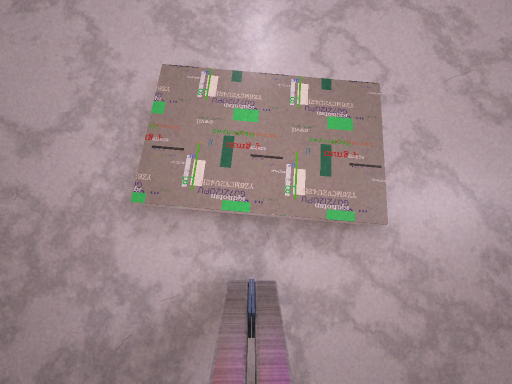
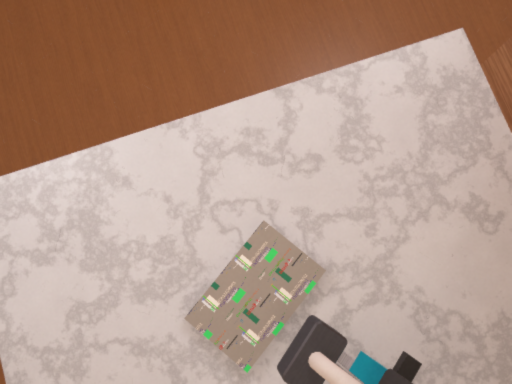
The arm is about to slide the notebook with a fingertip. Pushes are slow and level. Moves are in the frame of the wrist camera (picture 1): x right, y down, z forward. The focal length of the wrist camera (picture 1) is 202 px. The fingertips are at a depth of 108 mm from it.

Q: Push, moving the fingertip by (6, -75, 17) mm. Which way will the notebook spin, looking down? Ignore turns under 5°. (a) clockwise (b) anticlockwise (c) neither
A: c
